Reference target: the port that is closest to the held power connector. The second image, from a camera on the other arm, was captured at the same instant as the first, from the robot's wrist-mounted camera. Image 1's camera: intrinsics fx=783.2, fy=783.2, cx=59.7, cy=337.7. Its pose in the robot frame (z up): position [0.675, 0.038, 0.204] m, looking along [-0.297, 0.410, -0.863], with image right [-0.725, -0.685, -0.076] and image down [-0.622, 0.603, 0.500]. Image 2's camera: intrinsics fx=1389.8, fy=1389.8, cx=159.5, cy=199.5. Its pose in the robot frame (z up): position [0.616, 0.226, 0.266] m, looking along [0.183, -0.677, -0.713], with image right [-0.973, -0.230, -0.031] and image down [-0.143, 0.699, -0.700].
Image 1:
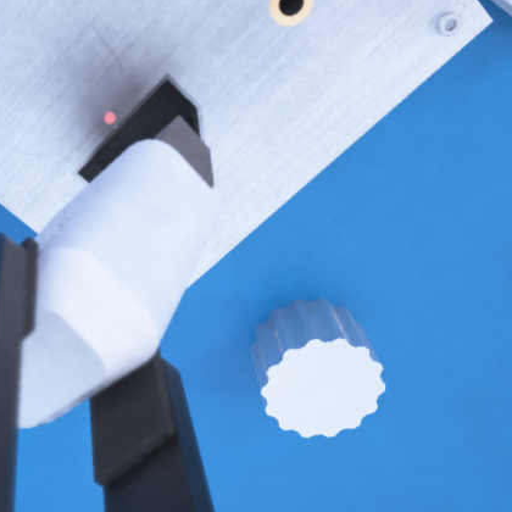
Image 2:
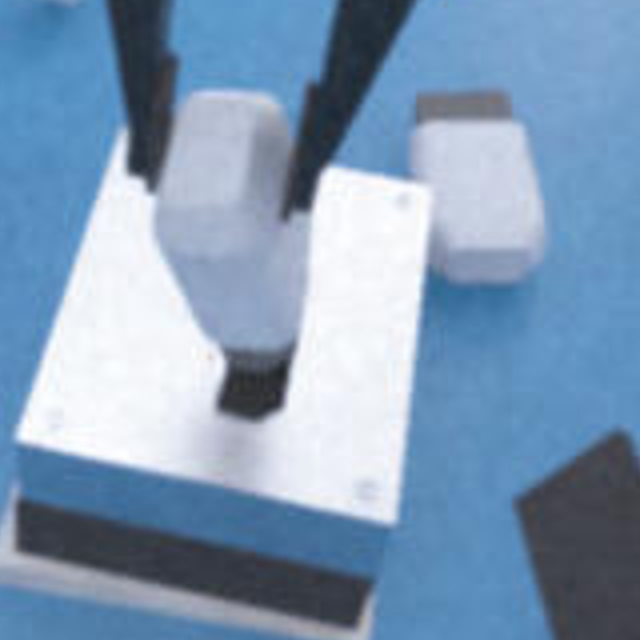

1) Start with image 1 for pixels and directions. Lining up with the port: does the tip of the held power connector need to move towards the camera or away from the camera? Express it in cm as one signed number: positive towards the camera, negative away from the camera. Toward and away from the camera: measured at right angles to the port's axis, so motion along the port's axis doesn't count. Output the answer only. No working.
0.0
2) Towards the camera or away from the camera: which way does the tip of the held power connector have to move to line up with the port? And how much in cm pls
0.0 cm
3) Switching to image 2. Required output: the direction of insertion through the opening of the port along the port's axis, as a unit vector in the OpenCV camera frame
[-0.07, 0.68, 0.73]
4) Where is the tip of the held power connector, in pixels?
[270, 310]
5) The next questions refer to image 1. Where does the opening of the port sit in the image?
[145, 149]
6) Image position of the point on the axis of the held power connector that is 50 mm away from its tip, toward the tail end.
[45, 349]
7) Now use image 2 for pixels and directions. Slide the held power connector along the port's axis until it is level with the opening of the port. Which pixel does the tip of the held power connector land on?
[259, 366]
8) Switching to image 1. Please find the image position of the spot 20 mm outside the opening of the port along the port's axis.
[156, 192]
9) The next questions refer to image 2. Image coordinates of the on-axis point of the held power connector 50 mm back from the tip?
[216, 167]
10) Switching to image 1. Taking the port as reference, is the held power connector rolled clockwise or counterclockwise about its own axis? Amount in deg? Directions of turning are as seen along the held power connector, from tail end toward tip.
0°
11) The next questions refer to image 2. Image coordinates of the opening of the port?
[258, 367]
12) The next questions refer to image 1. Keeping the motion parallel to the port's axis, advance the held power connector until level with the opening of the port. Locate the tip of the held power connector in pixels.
[145, 149]
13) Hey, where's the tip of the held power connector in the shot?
[155, 185]
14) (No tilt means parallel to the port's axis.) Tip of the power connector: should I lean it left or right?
Left.
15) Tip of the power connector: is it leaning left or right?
Right.
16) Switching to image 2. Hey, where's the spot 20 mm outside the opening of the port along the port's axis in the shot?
[272, 300]
